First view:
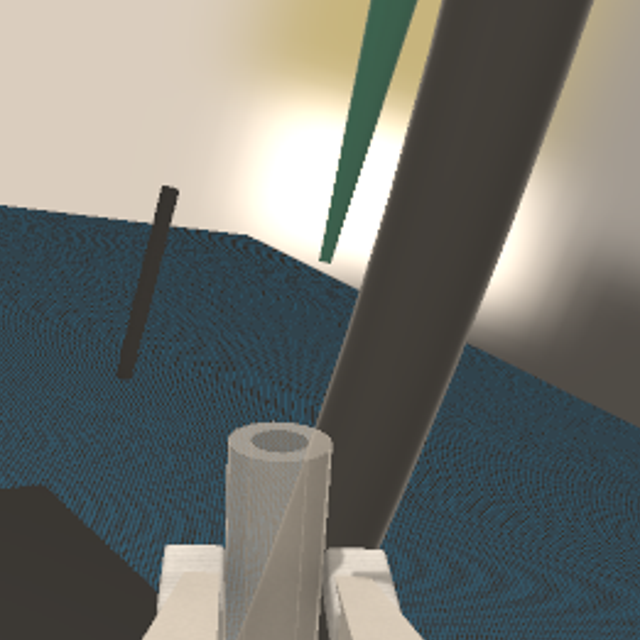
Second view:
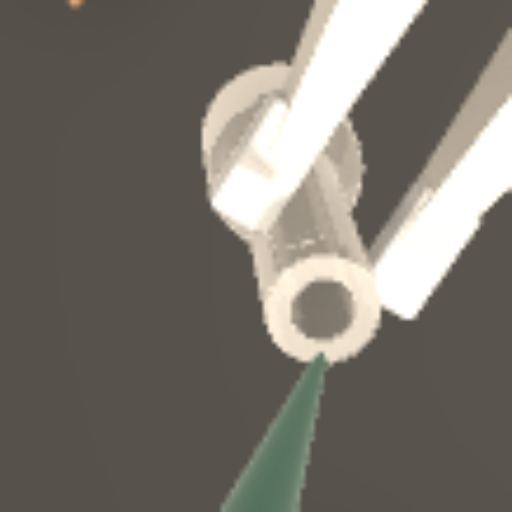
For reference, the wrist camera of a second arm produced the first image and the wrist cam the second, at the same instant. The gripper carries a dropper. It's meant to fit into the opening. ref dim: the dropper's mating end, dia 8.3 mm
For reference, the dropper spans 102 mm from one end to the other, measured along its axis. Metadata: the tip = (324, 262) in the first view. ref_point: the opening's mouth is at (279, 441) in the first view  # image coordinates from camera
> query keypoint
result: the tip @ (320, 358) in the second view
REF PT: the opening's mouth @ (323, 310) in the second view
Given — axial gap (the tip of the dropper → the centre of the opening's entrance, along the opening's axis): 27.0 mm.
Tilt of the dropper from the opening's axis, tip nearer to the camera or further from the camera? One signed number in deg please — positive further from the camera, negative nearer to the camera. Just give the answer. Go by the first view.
-7

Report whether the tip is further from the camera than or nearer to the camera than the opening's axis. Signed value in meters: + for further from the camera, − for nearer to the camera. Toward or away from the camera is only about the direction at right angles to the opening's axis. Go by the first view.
-0.001

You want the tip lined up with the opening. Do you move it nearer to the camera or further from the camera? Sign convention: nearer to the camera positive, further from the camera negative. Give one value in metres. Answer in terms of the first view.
-0.001

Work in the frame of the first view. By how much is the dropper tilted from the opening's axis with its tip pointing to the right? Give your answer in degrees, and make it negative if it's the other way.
-11

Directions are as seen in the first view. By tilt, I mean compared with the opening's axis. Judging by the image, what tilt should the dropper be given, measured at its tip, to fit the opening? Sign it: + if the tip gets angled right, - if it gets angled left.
11°
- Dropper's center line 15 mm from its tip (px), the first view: (355, 146)
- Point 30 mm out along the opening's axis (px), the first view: (289, 236)
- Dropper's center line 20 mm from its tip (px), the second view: (296, 421)
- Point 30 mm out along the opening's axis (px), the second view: (347, 398)
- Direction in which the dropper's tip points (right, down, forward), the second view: [0.28, -0.43, 0.86]
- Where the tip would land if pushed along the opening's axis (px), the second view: (301, 282)
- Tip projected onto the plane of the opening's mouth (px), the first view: (312, 446)

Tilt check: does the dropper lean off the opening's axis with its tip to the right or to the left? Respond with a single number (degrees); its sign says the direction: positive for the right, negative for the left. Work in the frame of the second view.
12

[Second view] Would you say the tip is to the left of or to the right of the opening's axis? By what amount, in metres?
0.002 m left

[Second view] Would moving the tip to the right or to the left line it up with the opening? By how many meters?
0.002 m right
